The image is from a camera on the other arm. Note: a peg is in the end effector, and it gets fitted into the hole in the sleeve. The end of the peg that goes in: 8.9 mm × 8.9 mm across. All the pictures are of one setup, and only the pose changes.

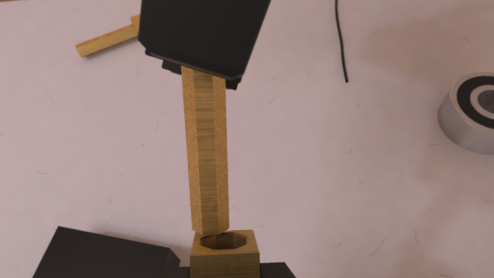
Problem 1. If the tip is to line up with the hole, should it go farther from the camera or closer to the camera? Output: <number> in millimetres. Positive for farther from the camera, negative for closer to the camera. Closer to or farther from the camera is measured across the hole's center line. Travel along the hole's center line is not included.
-6.4
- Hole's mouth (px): [224, 240]
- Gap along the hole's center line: 1.1 mm

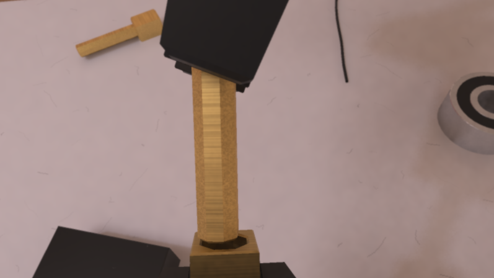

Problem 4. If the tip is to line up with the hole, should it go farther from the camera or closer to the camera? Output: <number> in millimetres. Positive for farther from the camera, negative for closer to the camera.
-0.7
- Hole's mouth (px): [224, 240]
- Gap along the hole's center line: 0.5 mm

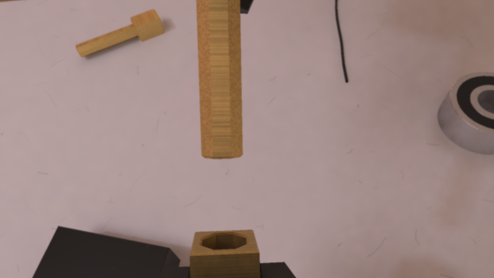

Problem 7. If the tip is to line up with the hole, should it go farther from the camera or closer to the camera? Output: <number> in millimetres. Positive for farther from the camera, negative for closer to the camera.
0.0
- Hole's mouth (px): [224, 240]
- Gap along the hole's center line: 19.1 mm

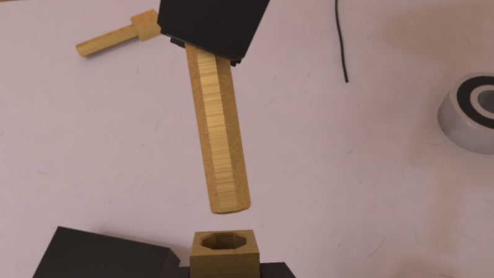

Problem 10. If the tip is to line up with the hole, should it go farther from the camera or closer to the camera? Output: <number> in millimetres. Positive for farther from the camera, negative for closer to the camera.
-0.1
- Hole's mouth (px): [224, 240]
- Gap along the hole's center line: 6.9 mm

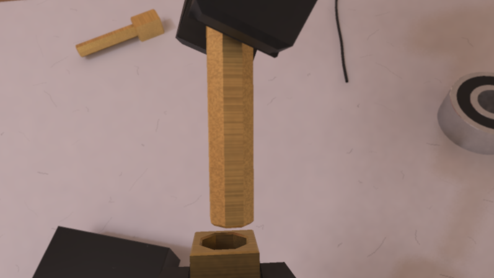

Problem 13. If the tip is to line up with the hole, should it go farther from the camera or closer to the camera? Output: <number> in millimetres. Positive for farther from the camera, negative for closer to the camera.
4.9
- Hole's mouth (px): [224, 240]
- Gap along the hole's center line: 5.6 mm

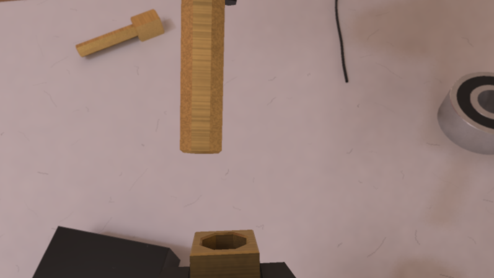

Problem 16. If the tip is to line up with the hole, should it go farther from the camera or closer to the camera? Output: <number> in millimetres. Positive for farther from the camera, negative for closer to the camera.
0.1
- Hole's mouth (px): [224, 240]
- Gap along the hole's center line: 20.2 mm

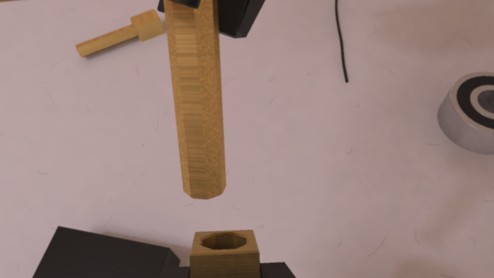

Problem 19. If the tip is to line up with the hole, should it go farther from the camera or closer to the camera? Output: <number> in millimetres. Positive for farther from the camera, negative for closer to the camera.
-0.5
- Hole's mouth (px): [224, 240]
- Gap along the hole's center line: 11.5 mm

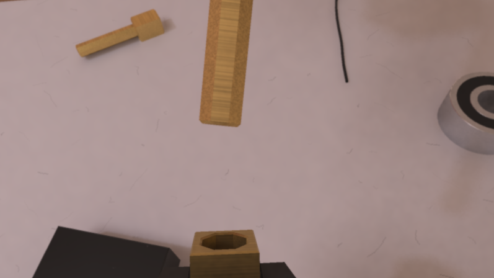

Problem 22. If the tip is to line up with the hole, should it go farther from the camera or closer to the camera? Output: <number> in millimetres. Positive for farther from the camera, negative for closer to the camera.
0.0
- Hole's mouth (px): [224, 240]
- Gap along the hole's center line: 26.0 mm
